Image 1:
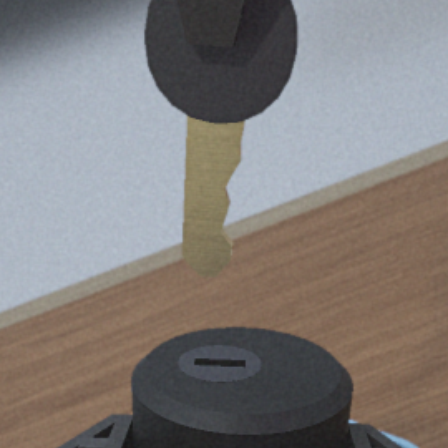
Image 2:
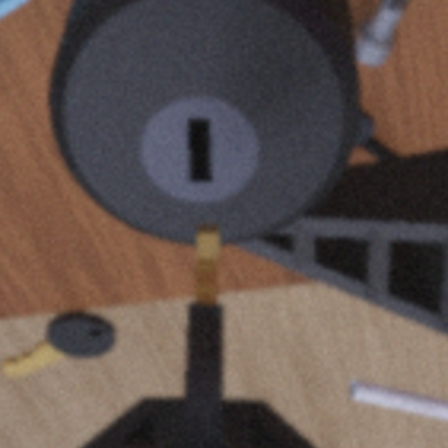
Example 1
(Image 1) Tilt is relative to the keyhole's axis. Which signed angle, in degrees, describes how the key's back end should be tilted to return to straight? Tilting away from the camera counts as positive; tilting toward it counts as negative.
+2°
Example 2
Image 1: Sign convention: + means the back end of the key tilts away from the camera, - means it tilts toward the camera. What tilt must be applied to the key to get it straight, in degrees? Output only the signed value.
+2
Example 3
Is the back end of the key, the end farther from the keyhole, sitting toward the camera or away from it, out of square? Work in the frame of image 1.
Toward the camera
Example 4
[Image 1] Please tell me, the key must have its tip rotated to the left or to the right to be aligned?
To the right.
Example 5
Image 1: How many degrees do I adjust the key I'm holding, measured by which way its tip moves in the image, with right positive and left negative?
3°
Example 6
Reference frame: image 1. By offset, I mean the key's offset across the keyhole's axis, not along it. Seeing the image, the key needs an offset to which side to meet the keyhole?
The right
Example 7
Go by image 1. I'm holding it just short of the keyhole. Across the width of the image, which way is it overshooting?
To the left.
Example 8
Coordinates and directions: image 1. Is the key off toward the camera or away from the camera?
toward the camera
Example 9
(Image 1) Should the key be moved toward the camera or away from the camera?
away from the camera
